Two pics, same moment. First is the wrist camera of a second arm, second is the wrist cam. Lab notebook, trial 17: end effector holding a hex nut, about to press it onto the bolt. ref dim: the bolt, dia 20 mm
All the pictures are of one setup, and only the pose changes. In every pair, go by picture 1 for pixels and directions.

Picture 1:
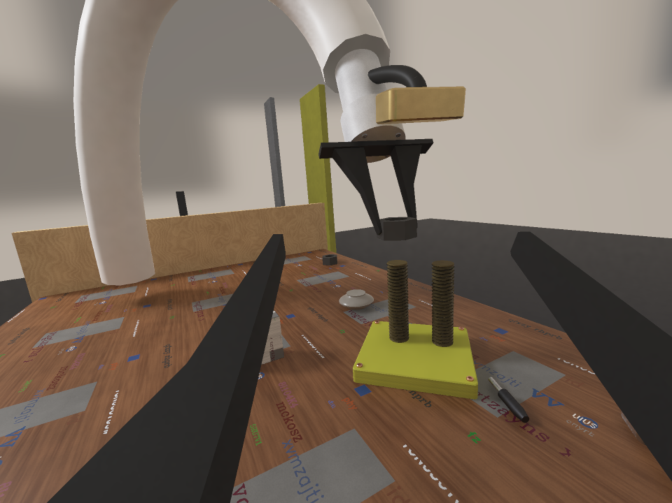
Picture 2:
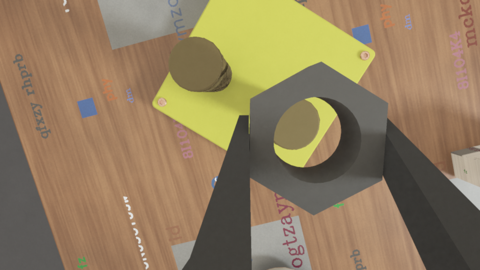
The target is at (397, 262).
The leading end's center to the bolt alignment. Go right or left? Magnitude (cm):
0.0 cm
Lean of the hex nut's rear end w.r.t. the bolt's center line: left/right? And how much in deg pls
0 degrees
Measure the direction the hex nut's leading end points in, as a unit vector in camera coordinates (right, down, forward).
[0.07, 0.97, 0.21]
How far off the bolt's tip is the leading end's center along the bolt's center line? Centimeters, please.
2.4 cm

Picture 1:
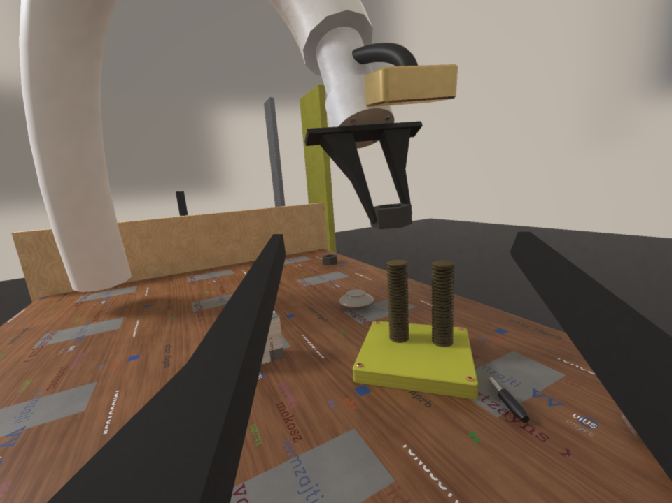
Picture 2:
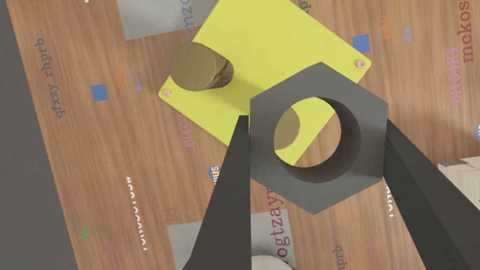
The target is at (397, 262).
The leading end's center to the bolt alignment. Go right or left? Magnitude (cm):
Right, 0.4 cm
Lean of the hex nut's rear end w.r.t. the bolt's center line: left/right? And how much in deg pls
Left, 2 degrees
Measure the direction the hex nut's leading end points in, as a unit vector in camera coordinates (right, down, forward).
[0.11, 0.96, 0.25]
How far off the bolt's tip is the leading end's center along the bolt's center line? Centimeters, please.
3.7 cm

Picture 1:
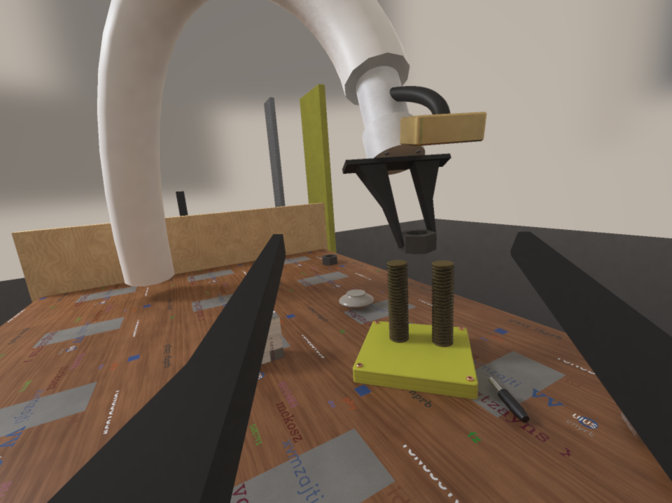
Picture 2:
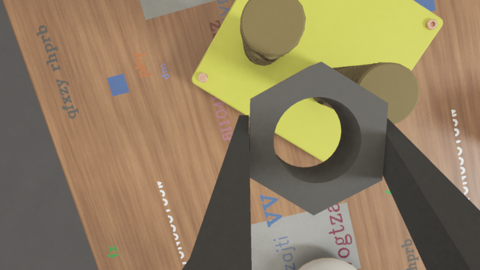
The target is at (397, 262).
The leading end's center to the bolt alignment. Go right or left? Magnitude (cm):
Left, 1.9 cm
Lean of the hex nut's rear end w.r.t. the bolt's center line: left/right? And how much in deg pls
0 degrees
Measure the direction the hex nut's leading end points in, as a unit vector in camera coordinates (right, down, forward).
[0.07, 0.97, 0.25]
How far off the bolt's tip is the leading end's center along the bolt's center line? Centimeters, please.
0.7 cm
